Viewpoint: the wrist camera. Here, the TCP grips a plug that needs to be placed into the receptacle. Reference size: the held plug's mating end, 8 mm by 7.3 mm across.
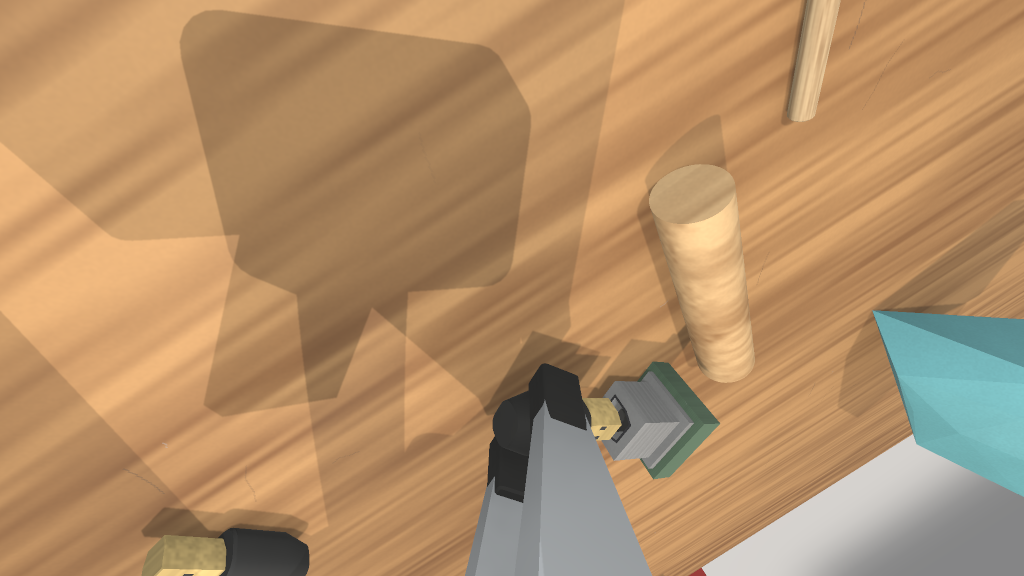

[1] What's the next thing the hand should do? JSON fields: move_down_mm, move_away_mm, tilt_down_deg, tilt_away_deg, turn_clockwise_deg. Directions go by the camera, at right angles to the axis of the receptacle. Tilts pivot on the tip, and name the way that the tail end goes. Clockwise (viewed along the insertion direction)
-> {"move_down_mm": 0.1, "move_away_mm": 0.1, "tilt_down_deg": 0, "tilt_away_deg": 0, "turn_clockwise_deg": 0}
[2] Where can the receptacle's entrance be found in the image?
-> (614, 420)
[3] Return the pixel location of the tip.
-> (608, 420)
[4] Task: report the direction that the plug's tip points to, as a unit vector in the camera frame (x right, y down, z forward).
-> [0.82, 0.13, 0.56]
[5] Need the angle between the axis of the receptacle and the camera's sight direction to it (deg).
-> 43 deg
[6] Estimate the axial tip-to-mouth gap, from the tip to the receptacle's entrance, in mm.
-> 2 mm
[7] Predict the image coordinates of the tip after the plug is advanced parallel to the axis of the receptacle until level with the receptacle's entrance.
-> (614, 420)
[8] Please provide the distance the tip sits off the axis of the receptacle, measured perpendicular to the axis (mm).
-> 0 mm
